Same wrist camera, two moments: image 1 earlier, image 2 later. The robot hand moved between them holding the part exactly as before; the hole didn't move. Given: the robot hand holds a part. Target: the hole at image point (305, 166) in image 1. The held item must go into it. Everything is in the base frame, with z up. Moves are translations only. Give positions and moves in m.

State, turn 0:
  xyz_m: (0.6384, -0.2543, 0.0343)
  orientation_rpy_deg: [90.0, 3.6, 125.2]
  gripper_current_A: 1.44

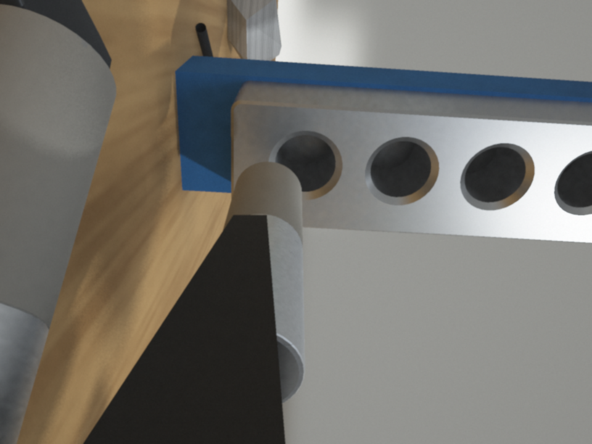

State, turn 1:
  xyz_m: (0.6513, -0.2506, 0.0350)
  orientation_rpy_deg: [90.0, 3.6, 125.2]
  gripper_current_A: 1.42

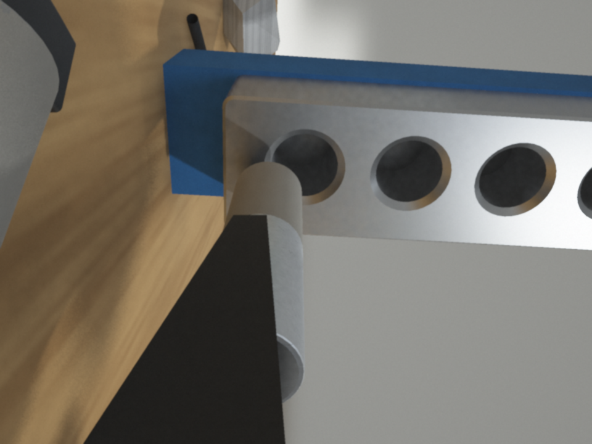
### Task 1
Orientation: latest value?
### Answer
[90.0, 3.6, 125.2]
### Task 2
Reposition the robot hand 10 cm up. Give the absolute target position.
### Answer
(0.6513, -0.2506, 0.1350)
